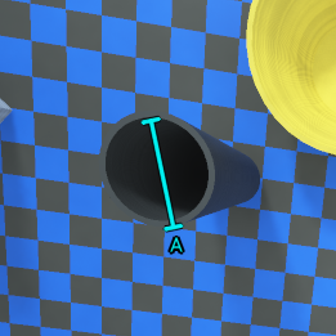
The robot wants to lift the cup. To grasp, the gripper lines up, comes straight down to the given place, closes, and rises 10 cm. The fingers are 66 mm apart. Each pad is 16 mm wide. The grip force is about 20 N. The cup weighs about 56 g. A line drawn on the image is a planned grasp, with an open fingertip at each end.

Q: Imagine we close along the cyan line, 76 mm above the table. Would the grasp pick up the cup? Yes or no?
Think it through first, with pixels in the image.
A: Open fingertips: [151, 120] and [173, 227]
Way in: clear.
The fingers overlap it by 28 mm from their tips.
Width at the pads: 59 mm
Once gripped, the pads press on it about 10° from head-on.
Weight: about 56 g
Center of mass: [204, 174], 15 mm horizontally from the middle of where it's gripped
The pads can hold that.
Answer: Yes
